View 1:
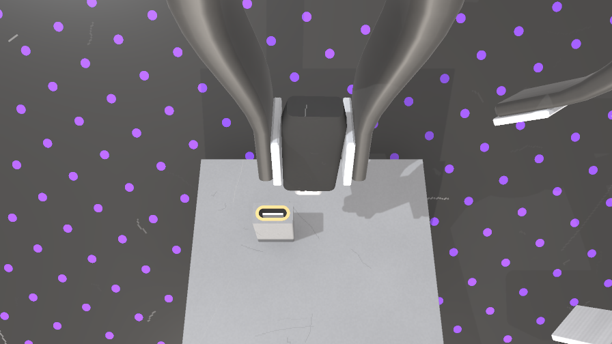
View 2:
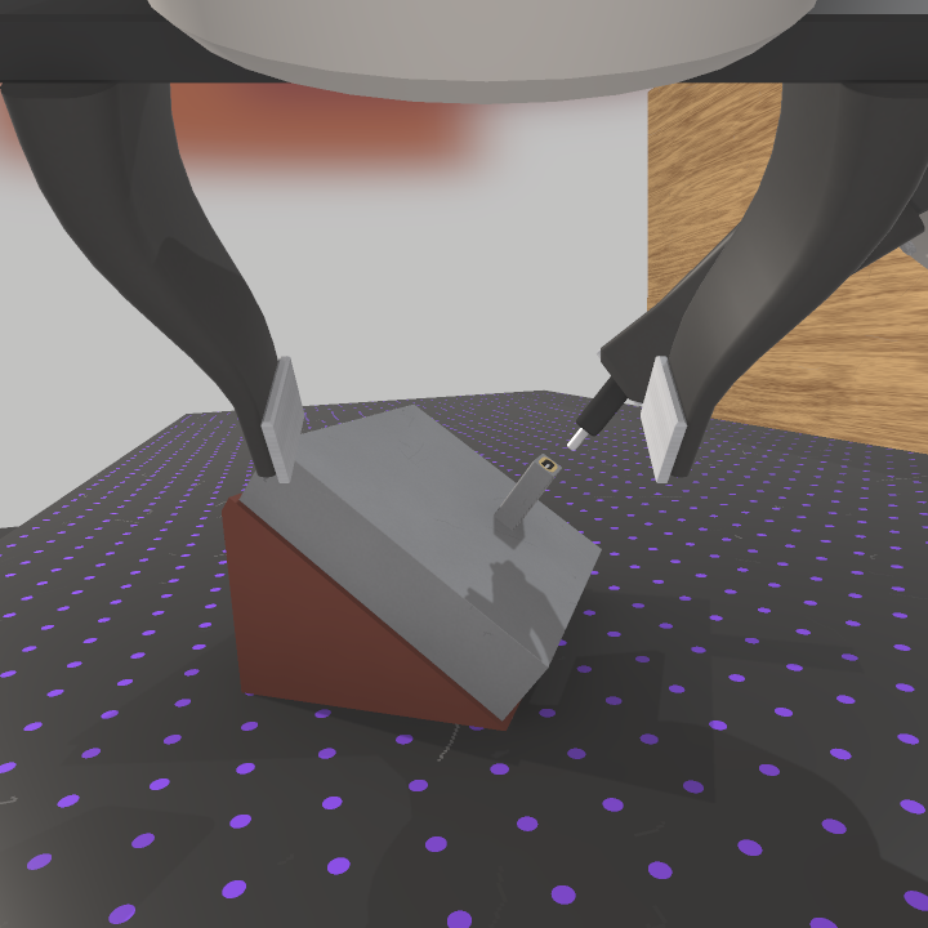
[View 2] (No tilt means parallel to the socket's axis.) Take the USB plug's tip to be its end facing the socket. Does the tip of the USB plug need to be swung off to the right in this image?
Yes.
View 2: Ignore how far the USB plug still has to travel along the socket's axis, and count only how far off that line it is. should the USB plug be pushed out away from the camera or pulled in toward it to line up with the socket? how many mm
pushed out away from the camera, 11.5 mm
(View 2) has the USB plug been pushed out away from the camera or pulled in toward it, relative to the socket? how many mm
pulled in toward the camera, 11.5 mm
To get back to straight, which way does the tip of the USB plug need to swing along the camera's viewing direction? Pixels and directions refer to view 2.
Toward the camera
